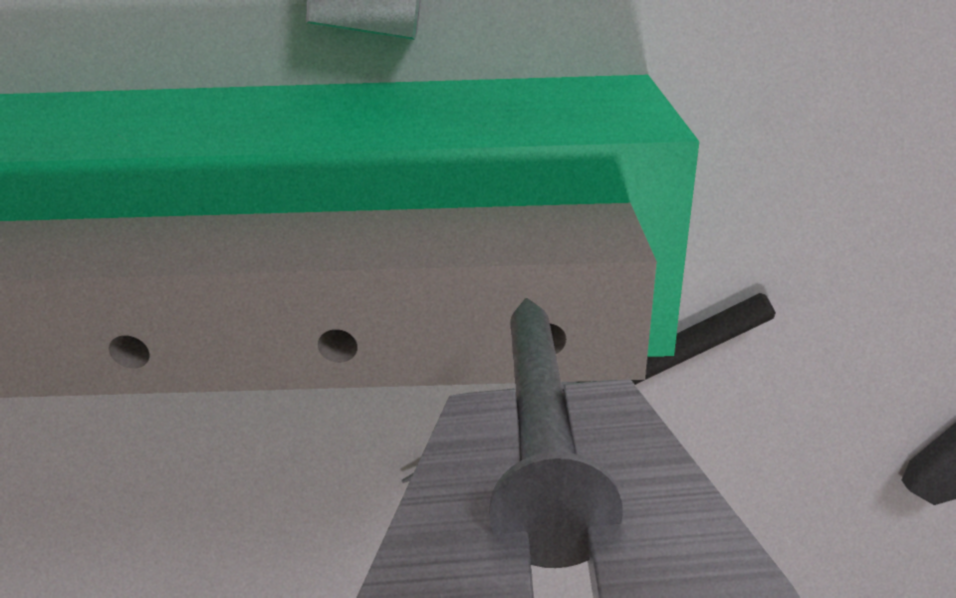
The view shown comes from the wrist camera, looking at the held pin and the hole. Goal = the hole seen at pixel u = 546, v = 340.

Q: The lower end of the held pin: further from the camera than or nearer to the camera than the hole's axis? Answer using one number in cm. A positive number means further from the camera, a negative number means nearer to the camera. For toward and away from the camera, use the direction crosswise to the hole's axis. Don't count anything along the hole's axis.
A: -1.3

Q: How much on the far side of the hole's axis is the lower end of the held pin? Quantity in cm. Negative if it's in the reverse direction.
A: -1.3

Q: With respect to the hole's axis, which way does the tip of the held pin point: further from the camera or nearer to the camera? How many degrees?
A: 8° further

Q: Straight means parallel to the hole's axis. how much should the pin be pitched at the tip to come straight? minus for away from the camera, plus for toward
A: +8°
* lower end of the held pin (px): [526, 300]
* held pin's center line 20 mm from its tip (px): [535, 364]
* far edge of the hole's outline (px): [548, 356]
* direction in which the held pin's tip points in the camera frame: [0.00, -0.38, 0.93]
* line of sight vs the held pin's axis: 22°
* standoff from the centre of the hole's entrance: 0.9 cm
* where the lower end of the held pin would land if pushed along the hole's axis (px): [522, 271]
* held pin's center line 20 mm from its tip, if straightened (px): [537, 385]
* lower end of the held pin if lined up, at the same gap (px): [551, 371]
